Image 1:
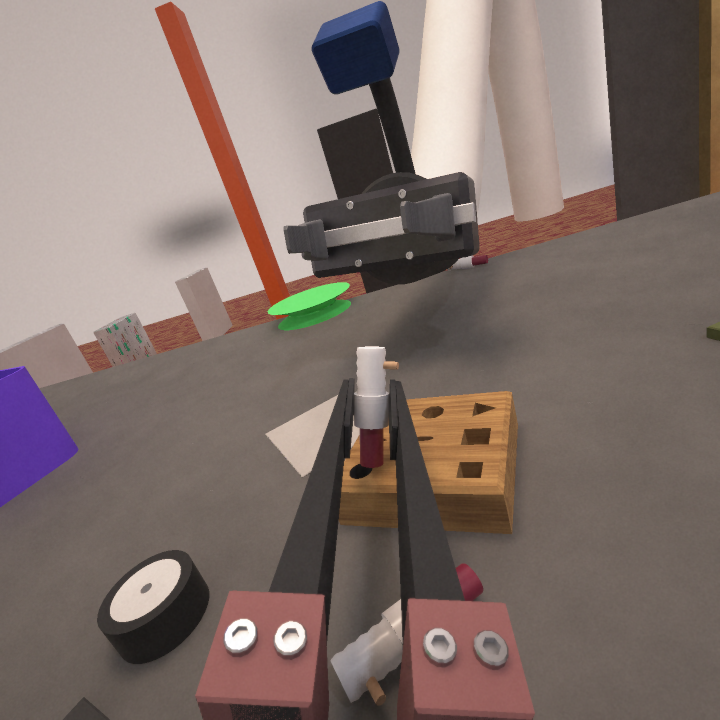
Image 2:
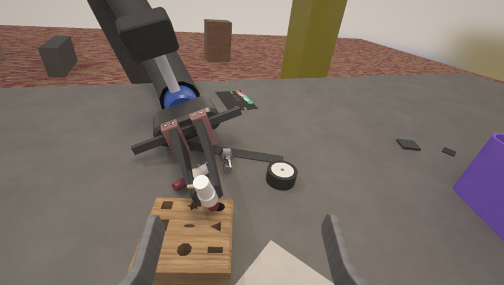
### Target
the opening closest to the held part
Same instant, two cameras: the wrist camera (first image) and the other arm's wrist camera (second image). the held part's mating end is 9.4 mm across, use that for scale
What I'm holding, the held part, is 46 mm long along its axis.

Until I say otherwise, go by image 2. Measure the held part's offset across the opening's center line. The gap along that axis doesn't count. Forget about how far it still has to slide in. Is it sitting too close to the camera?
Yes
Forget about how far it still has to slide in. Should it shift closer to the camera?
No
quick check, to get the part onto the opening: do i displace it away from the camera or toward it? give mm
away from the camera, 1.2 mm
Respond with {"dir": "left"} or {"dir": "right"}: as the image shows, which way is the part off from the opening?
{"dir": "left"}
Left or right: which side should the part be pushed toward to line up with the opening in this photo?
right
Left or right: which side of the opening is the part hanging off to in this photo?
left
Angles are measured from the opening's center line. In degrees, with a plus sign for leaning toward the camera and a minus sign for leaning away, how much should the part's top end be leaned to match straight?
-20°
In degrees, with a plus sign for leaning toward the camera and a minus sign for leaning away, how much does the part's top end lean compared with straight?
+20°
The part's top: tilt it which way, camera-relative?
Away from the camera.
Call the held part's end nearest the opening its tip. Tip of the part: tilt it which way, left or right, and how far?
10° to the left
